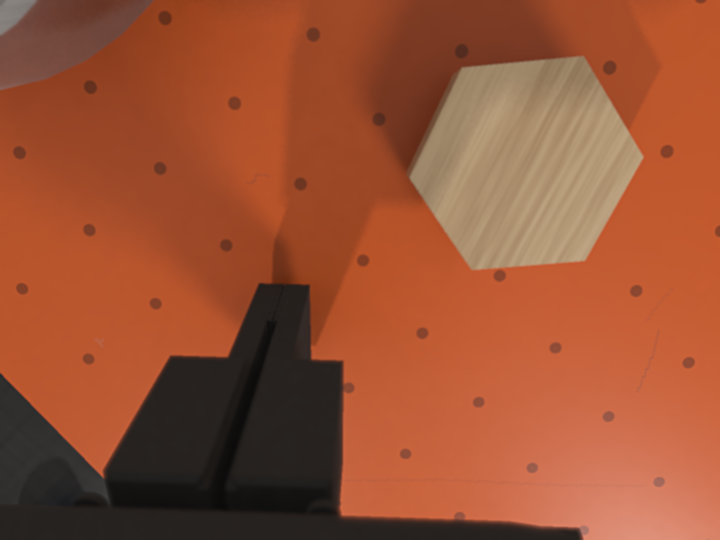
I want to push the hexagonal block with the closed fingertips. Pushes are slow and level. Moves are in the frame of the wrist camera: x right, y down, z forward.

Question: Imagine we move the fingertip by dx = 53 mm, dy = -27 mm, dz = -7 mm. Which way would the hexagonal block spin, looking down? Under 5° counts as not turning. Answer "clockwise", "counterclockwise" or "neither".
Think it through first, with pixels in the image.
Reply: The push goes from (286, 321) to (483, 220).
In the image, it goes mostly right.
The center of mass is at (517, 165).
The push's line passes below the center of mass.
Pushing right, below the center of mass, turns it counterclockwise.
Answer: counterclockwise
